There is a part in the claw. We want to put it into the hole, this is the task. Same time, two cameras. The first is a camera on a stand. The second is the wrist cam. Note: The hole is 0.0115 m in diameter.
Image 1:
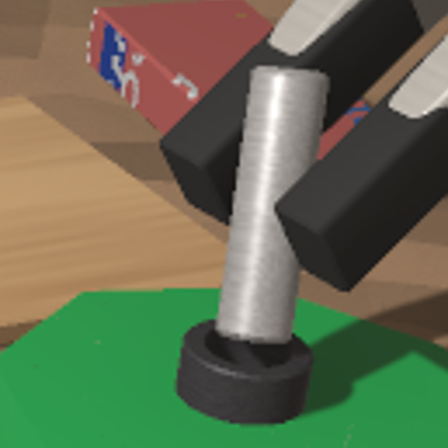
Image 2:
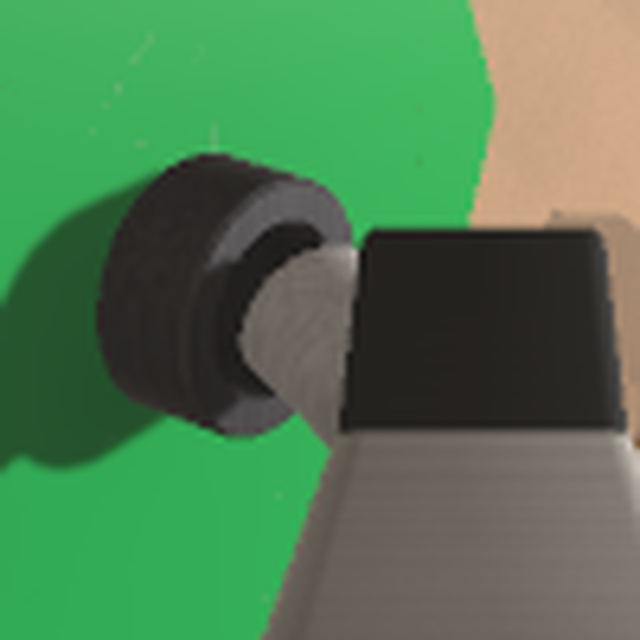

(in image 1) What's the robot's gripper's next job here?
Tilt the part's tail end 2 deg right and 21 deg closer to the camera, pivoting on its tip. Shift the part 1 mm farther from the camera. Then guide it straight in.
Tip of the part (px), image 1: [252, 338]
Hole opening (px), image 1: [248, 346]
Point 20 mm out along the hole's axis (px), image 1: [273, 206]
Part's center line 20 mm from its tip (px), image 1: [275, 183]
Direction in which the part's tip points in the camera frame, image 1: [-0.11, 0.98, 0.14]
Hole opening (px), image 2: [276, 310]
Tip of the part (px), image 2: [300, 304]
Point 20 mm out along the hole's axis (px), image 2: [546, 402]
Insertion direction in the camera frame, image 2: [-0.81, -0.26, 0.52]
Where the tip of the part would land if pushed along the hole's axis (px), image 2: [279, 297]
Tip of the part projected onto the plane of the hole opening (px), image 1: [250, 349]
